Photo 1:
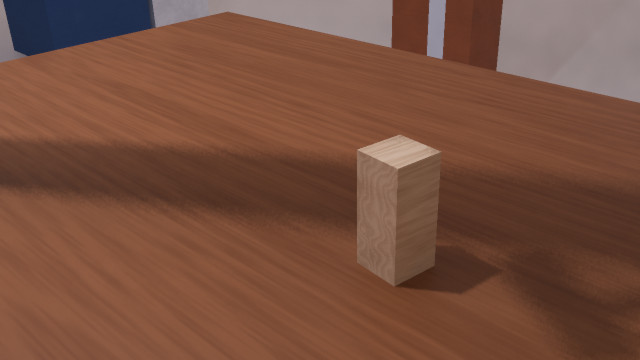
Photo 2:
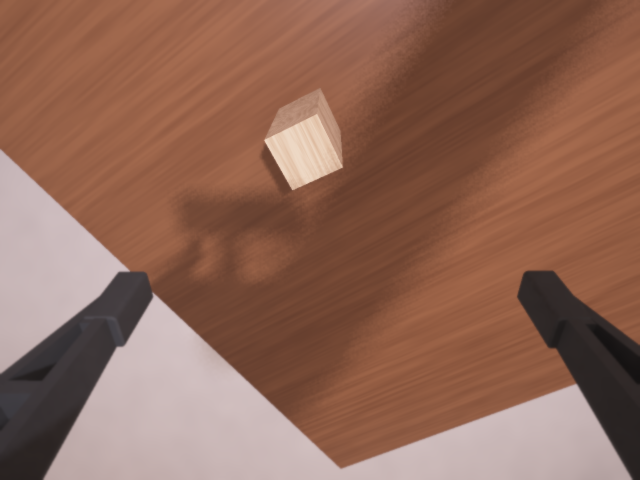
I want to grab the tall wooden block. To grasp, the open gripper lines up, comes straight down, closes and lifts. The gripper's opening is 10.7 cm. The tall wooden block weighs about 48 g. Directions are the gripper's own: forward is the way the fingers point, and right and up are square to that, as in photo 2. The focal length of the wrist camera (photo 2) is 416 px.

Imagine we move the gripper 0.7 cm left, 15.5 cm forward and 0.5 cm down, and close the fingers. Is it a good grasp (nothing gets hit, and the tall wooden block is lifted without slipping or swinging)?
Yes.

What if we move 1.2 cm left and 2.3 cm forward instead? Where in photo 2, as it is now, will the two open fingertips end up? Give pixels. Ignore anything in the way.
(140, 245) and (455, 244)

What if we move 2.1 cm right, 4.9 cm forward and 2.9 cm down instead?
(256, 270) and (508, 270)

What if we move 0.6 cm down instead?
(155, 300) and (515, 300)

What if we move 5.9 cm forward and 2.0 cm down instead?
(211, 242) and (455, 241)
